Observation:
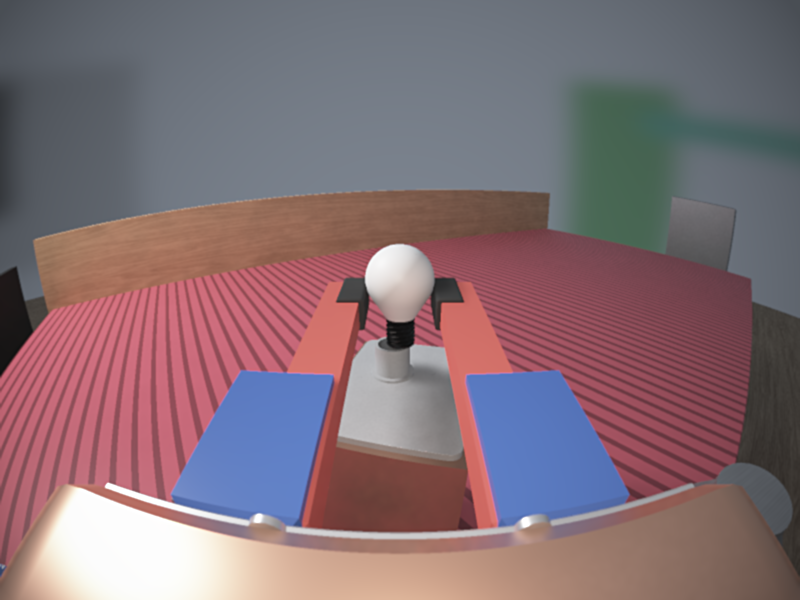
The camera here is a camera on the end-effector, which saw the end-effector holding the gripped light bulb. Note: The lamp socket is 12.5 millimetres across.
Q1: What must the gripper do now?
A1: Move the gripped light bulb 3.5 mm to the left and 5.3 mm away from the viewer. Then push it straight in.
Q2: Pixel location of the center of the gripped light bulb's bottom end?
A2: (400, 343)
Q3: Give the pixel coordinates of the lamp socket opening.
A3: (392, 343)
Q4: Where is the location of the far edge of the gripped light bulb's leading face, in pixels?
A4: (400, 337)
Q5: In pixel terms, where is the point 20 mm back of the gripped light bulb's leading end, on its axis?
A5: (400, 297)
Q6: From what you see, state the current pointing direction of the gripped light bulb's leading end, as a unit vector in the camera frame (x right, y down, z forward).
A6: [0.01, 0.94, 0.34]
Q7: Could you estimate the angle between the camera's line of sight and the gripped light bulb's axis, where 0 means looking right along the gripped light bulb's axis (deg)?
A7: 64
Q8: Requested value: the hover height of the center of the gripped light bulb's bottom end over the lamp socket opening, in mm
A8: 2.9
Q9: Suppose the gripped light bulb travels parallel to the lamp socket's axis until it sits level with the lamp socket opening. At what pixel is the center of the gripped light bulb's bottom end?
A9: (400, 349)
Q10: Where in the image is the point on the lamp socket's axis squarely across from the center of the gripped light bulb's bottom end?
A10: (392, 337)
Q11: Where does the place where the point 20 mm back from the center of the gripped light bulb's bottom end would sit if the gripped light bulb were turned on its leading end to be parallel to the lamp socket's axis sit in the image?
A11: (400, 297)
